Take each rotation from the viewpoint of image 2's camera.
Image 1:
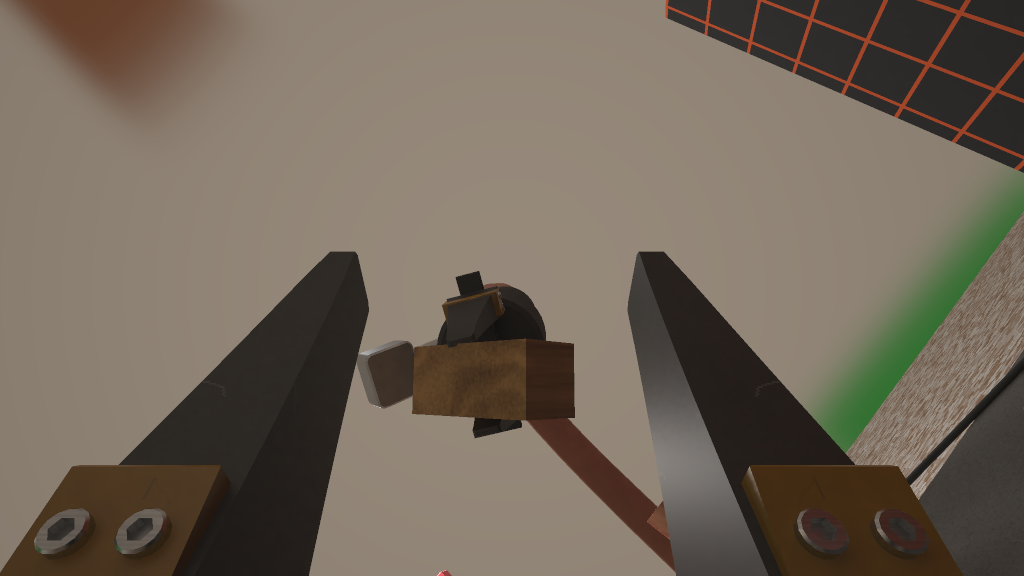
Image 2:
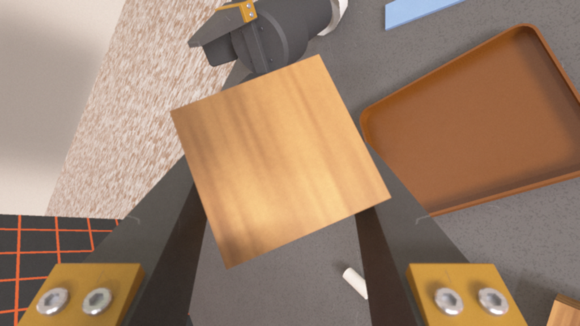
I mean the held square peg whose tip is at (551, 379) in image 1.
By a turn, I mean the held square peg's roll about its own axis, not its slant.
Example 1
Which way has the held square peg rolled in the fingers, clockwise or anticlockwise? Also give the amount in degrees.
Anticlockwise, 23 degrees
